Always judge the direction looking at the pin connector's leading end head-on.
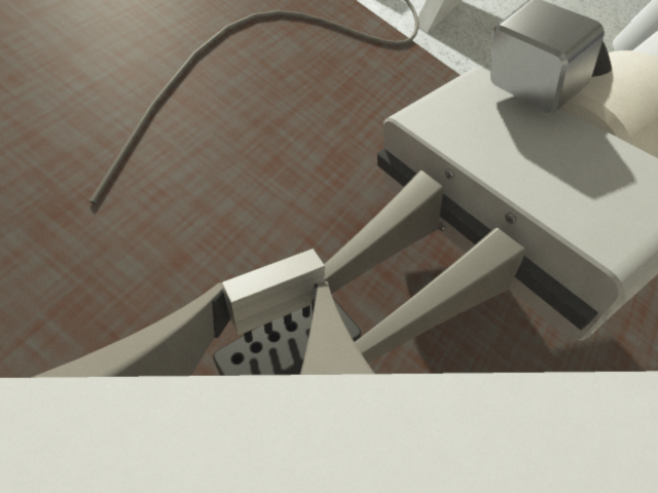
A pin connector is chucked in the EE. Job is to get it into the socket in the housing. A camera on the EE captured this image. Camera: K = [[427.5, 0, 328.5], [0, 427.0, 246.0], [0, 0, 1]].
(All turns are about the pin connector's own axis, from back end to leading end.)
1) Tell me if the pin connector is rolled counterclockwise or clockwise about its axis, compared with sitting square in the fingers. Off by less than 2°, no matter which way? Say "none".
Clockwise
